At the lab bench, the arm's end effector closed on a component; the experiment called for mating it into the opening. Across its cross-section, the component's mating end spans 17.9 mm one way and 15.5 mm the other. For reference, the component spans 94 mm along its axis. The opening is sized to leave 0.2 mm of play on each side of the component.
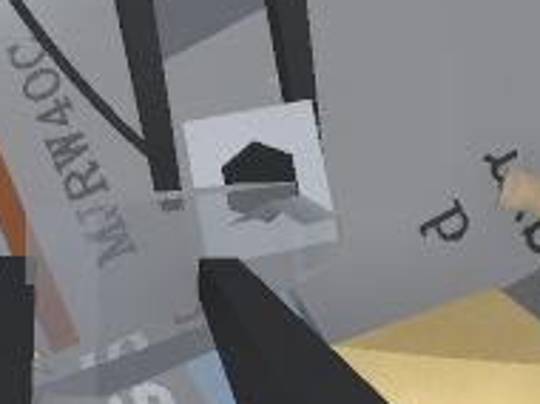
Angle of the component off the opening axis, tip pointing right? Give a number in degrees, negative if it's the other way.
33
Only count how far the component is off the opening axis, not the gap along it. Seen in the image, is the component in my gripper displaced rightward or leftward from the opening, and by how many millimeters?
Rightward, 6.5 mm
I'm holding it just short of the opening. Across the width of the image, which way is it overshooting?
To the right.
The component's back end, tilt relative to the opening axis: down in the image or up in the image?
down
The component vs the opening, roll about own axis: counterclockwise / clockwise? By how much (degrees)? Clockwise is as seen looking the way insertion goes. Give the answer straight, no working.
11 degrees clockwise
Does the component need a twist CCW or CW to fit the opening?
It needs an 11° twist CCW.
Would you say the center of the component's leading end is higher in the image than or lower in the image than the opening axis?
lower
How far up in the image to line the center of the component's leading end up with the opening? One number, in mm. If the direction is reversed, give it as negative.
13.3
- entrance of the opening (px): (260, 181)
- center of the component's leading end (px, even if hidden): (305, 237)
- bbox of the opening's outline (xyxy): [223, 143, 297, 220]
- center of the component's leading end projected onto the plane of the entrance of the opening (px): (291, 239)
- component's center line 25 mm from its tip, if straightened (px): (336, 231)
